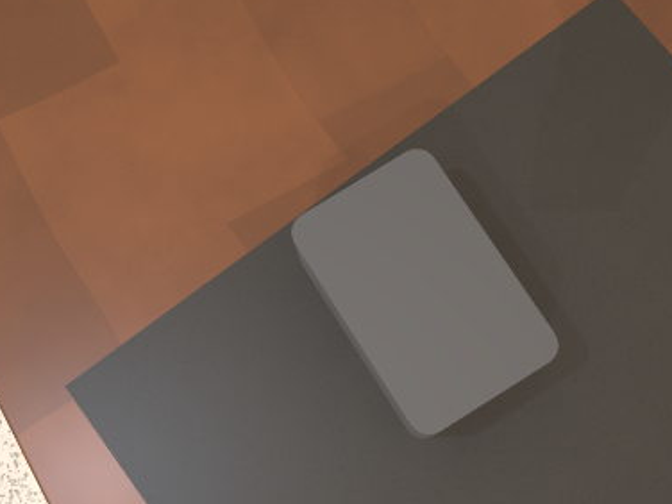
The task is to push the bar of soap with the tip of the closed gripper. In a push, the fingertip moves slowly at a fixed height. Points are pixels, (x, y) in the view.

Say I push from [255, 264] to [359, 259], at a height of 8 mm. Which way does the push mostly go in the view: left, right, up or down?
right

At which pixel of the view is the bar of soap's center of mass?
[420, 297]

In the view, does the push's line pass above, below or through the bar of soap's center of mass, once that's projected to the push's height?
Above it

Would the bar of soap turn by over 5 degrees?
Yes
